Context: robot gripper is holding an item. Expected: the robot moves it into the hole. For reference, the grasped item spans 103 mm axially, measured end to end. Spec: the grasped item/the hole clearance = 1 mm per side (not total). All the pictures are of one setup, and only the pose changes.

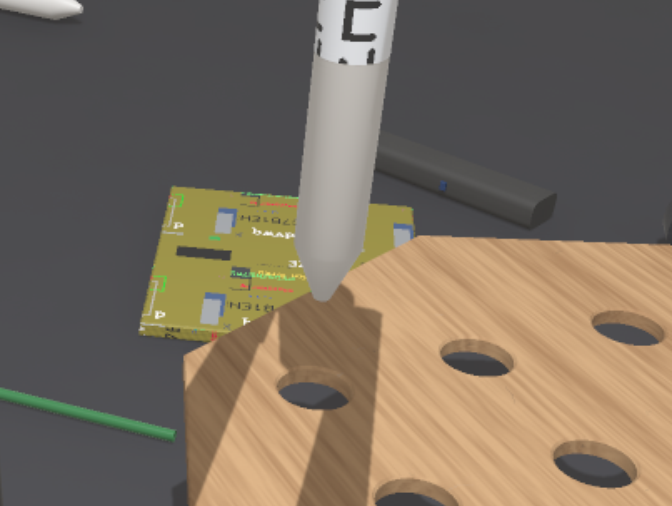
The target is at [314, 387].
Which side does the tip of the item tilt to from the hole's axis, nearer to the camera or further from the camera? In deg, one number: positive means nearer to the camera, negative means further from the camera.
-1

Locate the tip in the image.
[321, 297]

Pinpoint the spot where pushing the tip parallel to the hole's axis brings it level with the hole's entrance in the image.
[309, 382]

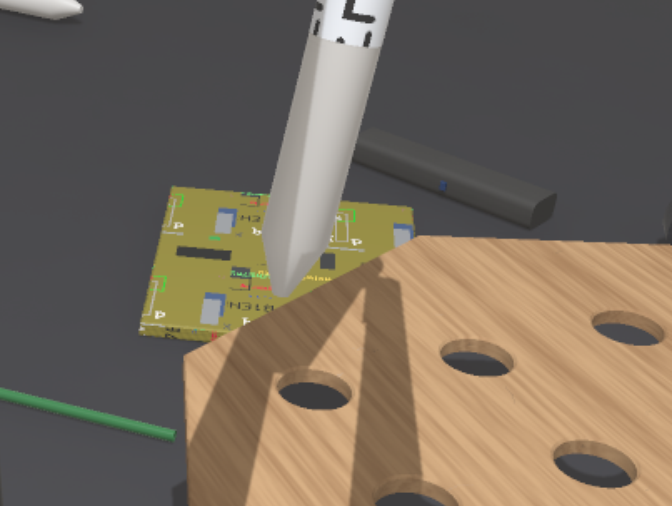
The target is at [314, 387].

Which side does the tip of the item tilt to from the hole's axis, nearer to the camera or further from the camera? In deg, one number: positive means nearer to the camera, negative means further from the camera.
10

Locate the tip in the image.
[280, 294]

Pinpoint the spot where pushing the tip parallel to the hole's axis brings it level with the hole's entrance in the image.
[269, 383]

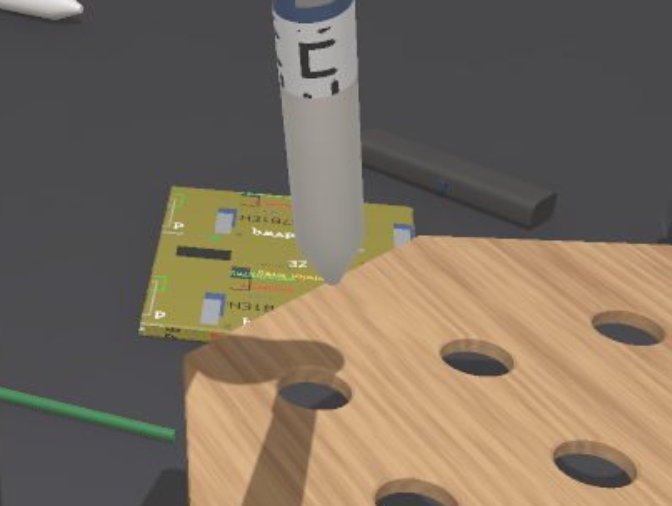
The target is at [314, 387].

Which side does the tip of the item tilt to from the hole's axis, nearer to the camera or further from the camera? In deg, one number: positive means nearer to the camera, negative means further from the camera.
-18

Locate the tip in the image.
[332, 279]

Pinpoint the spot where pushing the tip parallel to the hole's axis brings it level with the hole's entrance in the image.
[318, 373]

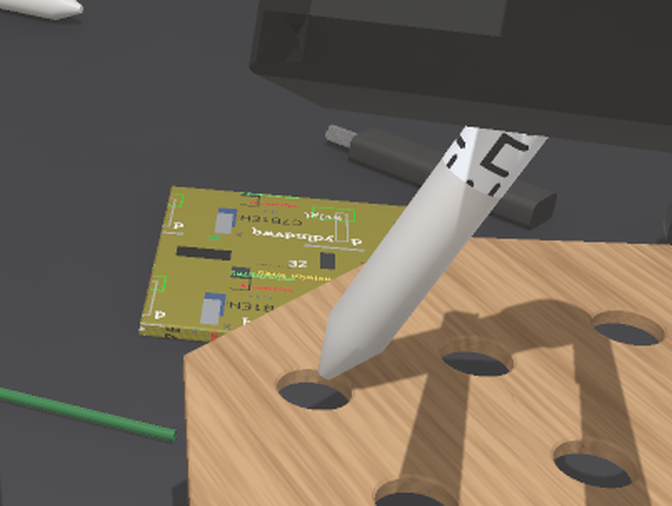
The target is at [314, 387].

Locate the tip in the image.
[324, 374]

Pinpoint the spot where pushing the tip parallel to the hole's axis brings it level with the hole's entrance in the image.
[323, 377]

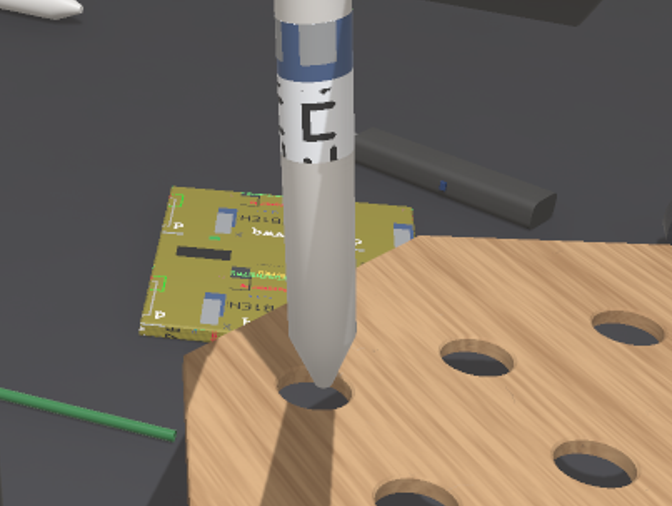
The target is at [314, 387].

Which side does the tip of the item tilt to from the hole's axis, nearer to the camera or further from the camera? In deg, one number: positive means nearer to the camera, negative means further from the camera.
1

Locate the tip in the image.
[323, 383]

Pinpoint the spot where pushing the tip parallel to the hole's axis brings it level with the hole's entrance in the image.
[321, 395]

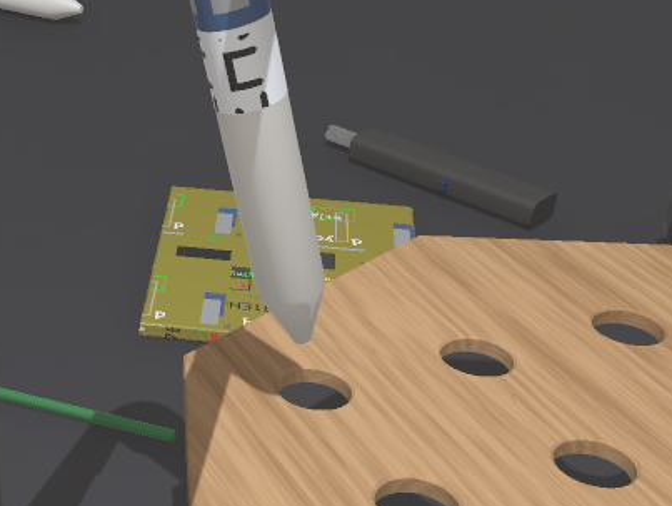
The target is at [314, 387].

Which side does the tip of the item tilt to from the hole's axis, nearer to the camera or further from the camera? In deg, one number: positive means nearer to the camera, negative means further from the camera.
0

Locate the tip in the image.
[302, 339]

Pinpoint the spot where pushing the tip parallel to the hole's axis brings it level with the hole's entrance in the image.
[294, 397]

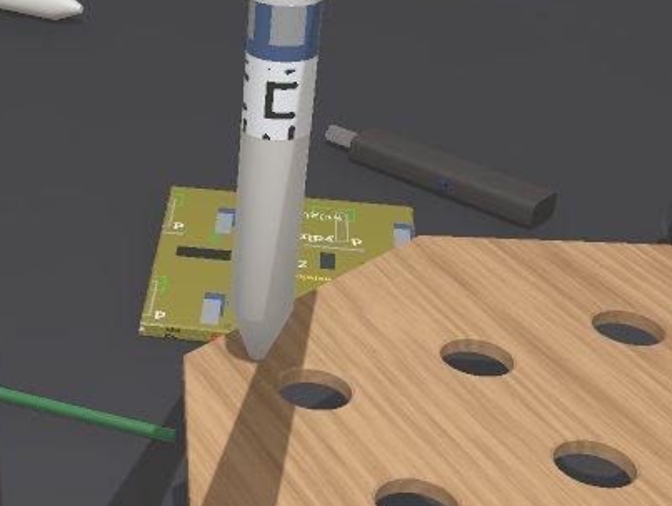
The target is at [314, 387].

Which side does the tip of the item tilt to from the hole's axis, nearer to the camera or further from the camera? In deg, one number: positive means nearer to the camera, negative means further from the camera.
3

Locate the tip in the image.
[257, 355]

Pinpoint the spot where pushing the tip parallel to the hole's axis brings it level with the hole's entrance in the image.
[257, 356]

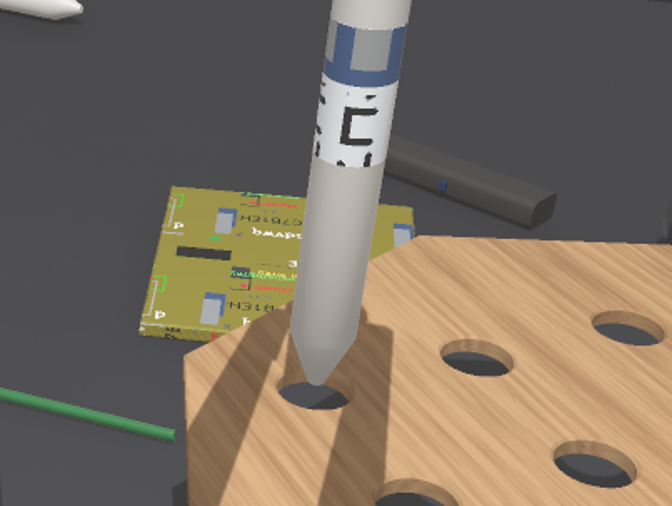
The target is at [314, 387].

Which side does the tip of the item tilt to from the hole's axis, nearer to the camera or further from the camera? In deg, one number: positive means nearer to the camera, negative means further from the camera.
0

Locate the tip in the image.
[315, 381]

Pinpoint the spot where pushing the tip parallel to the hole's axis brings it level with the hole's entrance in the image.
[314, 387]
